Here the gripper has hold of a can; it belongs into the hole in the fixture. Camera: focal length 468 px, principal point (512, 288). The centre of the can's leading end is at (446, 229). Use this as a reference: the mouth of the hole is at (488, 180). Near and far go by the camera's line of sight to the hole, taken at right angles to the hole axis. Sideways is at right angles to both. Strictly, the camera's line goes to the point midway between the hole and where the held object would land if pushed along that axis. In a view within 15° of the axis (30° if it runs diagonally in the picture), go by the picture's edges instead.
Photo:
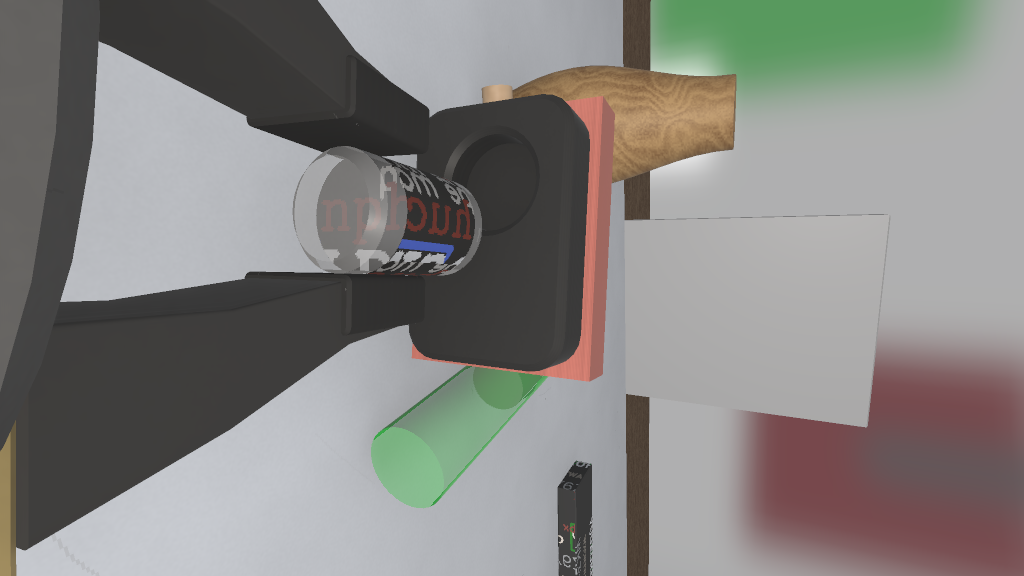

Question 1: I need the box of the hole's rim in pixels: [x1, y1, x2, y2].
[448, 132, 533, 229]
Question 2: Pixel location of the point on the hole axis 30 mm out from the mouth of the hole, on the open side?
(407, 141)
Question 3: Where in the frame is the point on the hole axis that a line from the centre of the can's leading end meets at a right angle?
(477, 175)
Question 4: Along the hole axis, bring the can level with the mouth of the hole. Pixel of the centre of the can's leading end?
(458, 232)
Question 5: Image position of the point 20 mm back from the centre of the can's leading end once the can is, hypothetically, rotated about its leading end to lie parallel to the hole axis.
(387, 214)
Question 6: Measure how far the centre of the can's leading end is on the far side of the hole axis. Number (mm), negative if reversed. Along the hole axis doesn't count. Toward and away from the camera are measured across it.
3.5
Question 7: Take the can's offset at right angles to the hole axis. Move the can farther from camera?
No
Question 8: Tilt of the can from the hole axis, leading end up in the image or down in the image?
Up
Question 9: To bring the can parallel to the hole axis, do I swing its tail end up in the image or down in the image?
Up
